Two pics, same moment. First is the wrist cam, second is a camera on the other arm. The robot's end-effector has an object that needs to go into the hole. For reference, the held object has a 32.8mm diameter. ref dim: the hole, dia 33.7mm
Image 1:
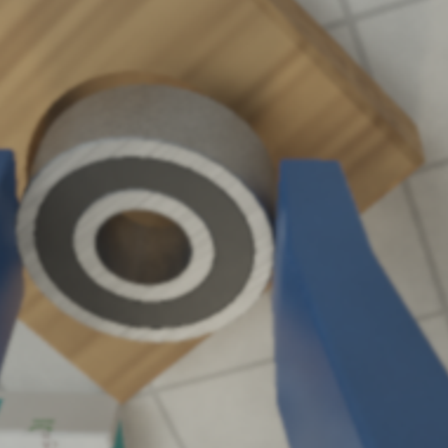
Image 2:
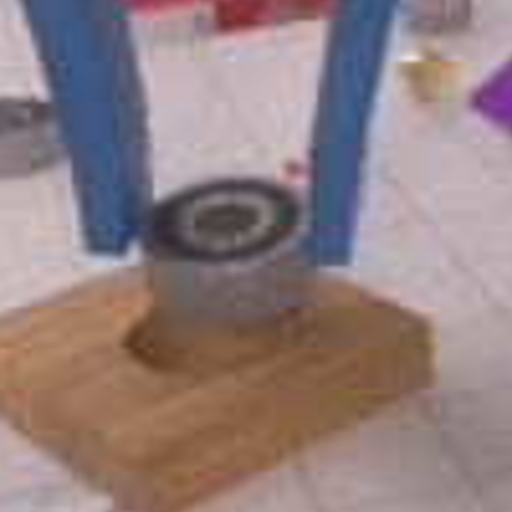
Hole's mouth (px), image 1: (139, 181)
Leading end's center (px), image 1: (155, 190)
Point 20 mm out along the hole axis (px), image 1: (117, 250)
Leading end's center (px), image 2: (233, 272)
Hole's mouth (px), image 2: (215, 330)
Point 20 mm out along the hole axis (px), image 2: (205, 234)
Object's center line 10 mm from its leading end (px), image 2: (227, 229)
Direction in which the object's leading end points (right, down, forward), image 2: [0.00, 0.87, 0.50]
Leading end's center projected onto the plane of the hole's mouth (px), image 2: (238, 320)
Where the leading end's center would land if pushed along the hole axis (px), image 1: (164, 158)

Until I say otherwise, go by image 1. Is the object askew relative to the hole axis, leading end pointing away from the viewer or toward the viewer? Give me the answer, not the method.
Toward

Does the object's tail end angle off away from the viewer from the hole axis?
Yes

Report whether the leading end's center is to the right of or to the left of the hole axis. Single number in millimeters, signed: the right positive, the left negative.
+2

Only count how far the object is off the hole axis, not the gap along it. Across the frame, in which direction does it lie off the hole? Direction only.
right

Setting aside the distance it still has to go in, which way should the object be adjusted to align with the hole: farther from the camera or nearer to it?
Farther
